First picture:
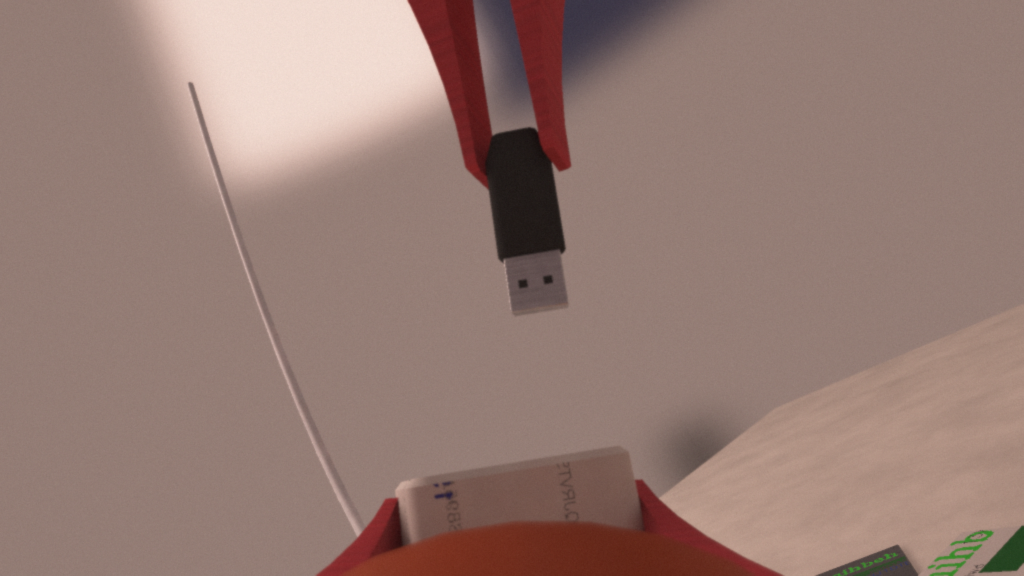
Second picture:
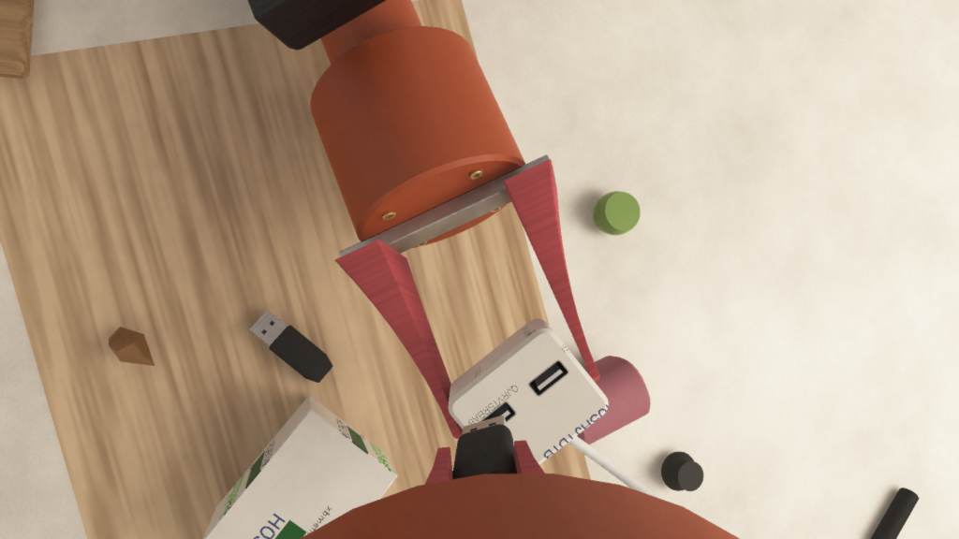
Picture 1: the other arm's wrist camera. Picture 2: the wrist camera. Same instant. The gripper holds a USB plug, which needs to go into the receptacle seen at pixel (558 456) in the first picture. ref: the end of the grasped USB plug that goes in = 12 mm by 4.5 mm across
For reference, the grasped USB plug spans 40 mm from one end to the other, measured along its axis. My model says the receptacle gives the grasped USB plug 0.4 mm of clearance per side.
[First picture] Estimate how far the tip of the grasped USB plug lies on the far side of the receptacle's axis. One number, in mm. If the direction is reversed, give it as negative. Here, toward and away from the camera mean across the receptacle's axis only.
-8.3
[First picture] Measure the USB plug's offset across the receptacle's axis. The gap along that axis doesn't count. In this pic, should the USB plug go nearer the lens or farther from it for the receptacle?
Farther
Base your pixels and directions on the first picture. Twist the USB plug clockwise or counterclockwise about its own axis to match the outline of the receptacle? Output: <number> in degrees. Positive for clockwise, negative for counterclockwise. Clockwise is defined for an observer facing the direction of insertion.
-22.2
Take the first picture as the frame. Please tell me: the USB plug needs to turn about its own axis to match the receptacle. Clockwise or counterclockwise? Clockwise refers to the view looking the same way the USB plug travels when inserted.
Counterclockwise
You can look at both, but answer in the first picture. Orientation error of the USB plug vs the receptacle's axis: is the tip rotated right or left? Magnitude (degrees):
Left, 1.6 degrees
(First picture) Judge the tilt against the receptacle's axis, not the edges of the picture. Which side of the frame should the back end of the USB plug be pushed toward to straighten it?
Left
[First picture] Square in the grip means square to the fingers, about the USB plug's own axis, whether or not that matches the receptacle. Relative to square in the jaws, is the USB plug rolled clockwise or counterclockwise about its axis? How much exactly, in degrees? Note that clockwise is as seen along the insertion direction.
Counterclockwise, 11.6 degrees
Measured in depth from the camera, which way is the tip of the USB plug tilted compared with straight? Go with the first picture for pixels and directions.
Away from the camera
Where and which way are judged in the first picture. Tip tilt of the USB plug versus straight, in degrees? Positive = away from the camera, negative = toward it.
+1.6°
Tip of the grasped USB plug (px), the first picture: (540, 310)
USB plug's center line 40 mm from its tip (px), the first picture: (514, 137)
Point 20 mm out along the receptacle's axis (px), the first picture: (542, 362)
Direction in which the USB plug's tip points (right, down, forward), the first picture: [0.13, 0.96, -0.23]
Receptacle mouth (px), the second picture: (496, 419)
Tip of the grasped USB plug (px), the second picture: (485, 428)
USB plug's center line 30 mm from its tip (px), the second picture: (484, 468)
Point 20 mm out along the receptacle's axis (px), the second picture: (499, 440)
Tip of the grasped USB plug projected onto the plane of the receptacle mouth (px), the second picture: (482, 398)
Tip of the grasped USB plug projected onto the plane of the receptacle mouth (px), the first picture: (566, 454)
